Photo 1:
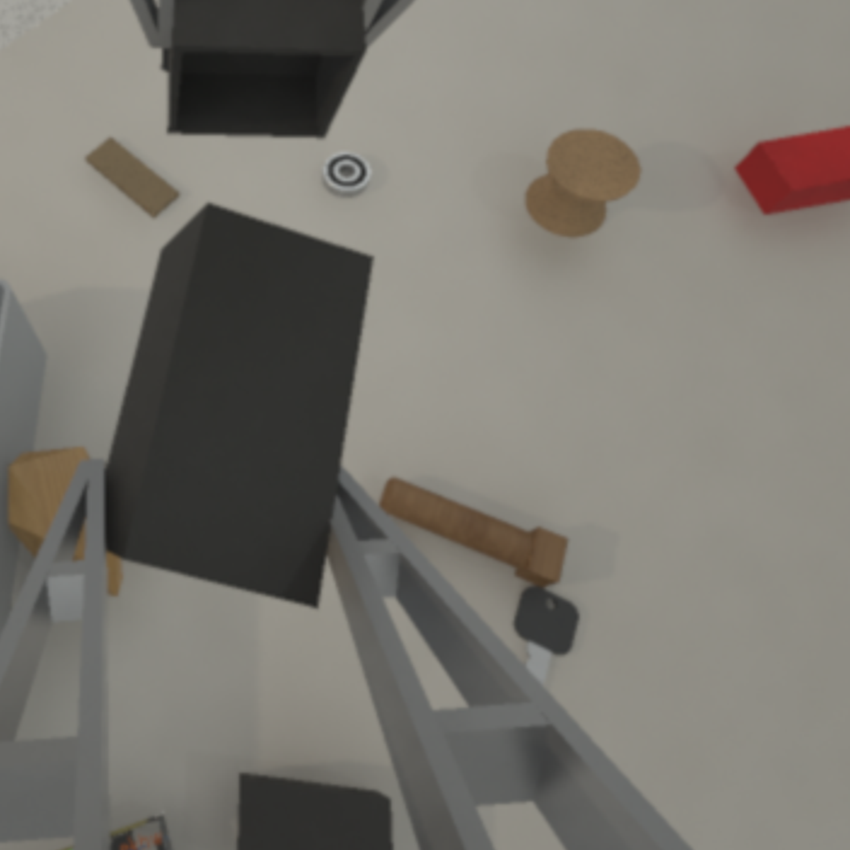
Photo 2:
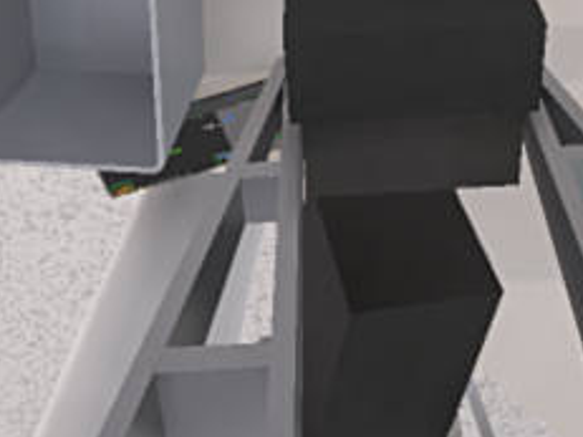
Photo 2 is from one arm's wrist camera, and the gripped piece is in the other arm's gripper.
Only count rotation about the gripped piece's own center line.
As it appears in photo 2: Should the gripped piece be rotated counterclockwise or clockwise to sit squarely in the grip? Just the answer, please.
clockwise
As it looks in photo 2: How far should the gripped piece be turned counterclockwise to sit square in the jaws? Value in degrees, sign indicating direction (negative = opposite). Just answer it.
-14
